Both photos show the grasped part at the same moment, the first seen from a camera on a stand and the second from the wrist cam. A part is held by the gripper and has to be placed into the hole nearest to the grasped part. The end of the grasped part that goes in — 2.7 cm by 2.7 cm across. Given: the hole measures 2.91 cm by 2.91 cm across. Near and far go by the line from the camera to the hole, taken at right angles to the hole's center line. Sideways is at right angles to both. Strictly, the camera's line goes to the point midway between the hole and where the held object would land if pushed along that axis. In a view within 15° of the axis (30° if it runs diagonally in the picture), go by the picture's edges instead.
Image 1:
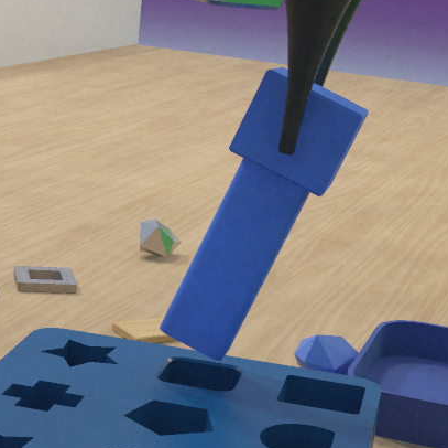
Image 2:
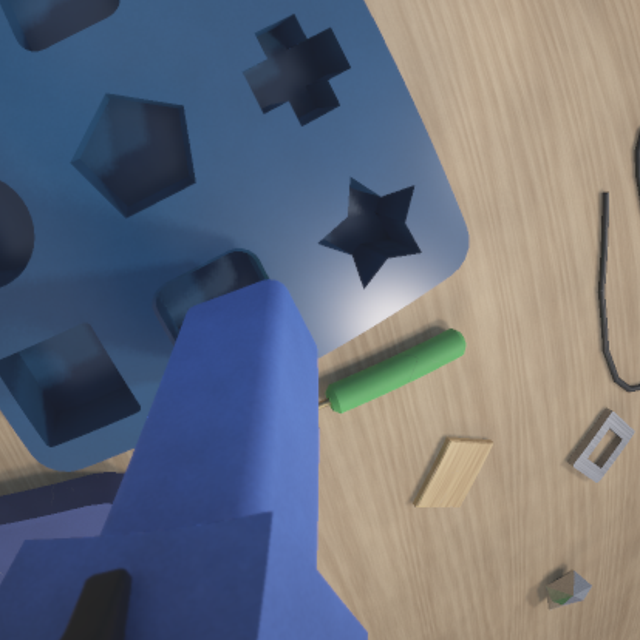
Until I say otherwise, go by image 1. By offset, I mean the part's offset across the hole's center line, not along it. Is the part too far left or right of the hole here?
left
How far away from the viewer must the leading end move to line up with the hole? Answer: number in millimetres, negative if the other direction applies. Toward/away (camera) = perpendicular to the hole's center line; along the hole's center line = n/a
-4
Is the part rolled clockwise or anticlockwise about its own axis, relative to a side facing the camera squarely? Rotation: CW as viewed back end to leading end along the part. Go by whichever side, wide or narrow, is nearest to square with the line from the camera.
Clockwise
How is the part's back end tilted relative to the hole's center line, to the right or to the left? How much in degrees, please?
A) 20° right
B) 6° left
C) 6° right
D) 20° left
A
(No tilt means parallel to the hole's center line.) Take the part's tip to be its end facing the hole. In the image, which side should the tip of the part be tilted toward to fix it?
Right
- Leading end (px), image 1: (194, 338)
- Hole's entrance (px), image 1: (200, 373)
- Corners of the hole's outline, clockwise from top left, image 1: (172, 355), (243, 367), (230, 392), (155, 379)
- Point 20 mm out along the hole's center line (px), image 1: (205, 324)
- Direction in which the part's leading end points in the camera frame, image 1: [-0.43, 0.87, 0.26]
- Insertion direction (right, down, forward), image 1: [-0.09, 0.95, 0.29]
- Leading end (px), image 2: (251, 336)
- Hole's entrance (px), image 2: (222, 315)
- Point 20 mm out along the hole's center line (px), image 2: (234, 343)
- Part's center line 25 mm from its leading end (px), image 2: (241, 400)
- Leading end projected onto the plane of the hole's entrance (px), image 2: (243, 319)
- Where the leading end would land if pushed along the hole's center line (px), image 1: (191, 368)
